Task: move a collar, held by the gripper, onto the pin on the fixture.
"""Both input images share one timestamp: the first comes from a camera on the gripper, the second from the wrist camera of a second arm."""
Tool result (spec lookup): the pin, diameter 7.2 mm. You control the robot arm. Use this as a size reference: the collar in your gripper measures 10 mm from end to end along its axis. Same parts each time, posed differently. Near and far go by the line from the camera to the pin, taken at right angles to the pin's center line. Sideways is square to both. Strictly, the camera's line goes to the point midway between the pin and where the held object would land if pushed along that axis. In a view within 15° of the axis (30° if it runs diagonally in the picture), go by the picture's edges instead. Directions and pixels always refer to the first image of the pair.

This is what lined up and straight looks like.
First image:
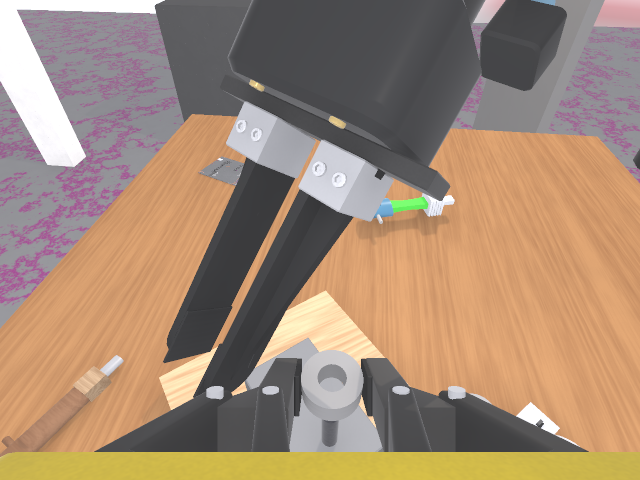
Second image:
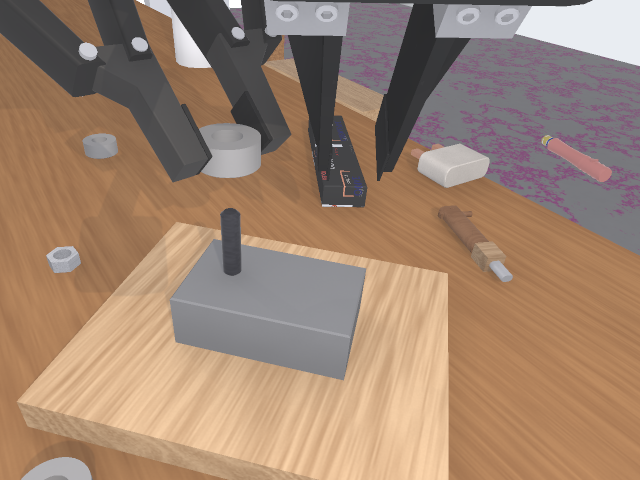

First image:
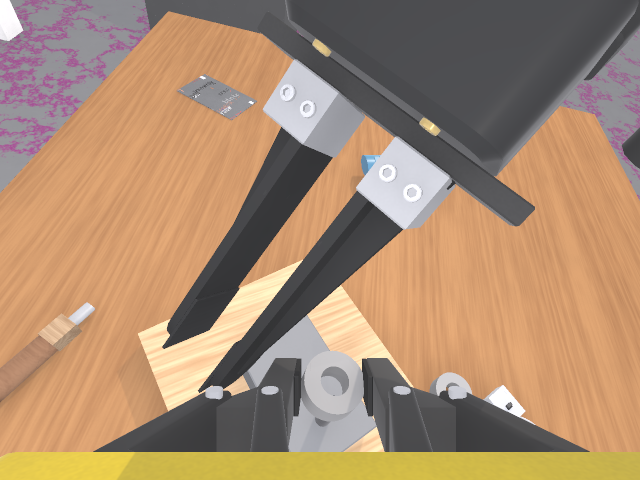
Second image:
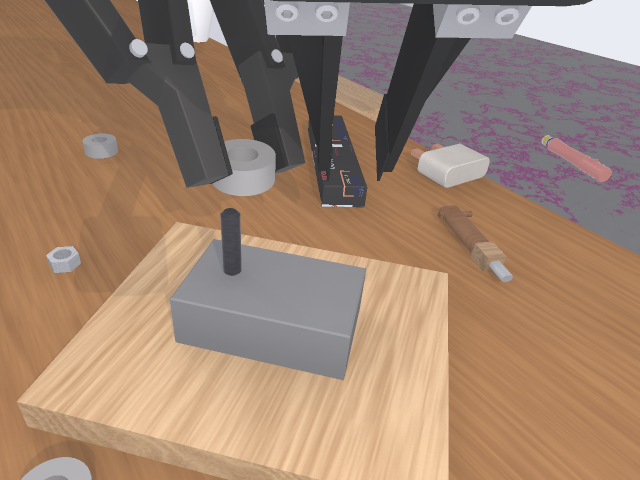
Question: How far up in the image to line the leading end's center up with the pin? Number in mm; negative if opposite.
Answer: -2.2

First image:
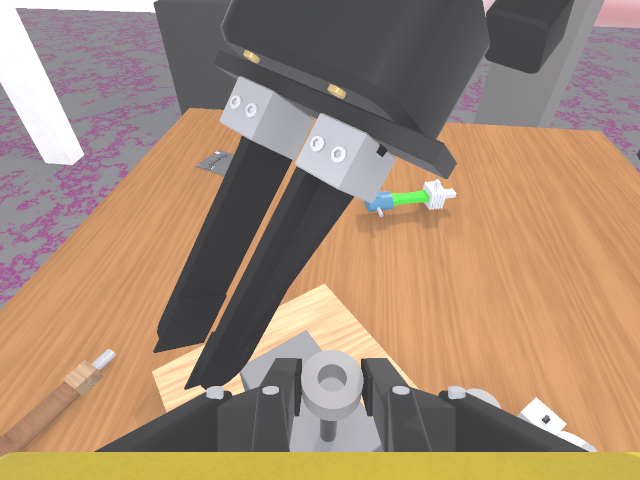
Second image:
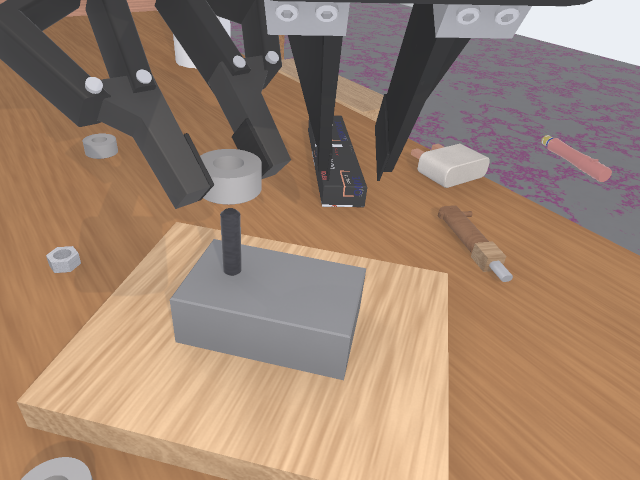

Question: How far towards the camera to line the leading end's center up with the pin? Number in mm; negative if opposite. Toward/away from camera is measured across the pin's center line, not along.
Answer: +1.2

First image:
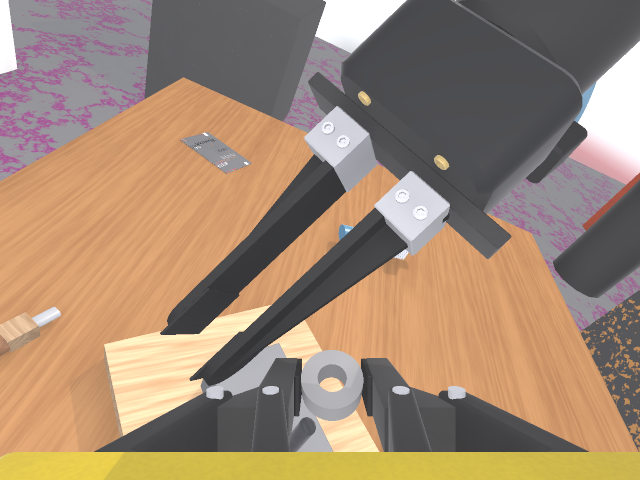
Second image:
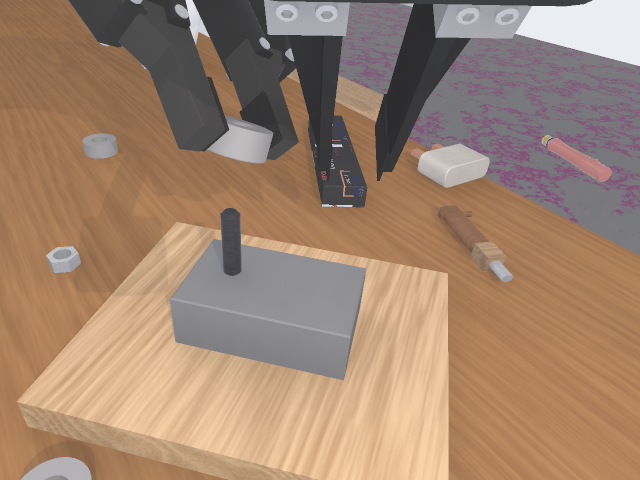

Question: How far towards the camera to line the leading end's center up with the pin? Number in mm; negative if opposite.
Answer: +2.3

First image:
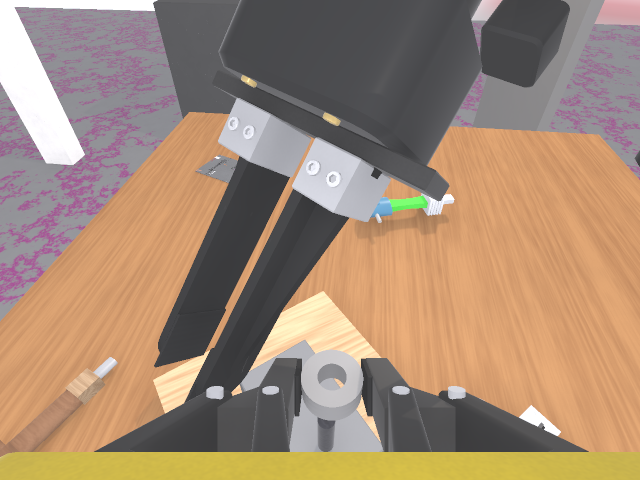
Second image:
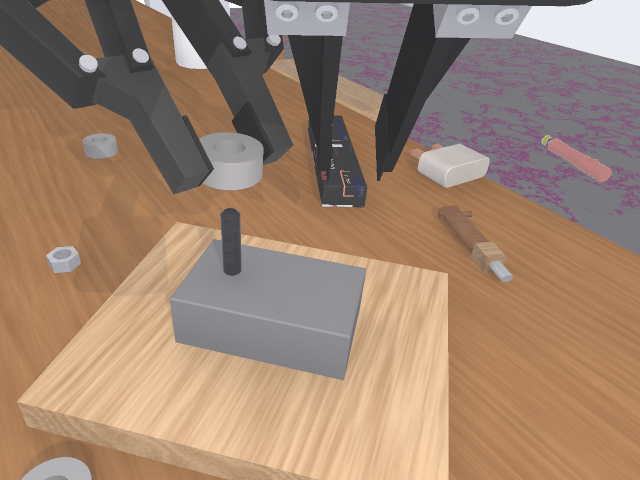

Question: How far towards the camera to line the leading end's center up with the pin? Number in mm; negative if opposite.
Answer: +3.0
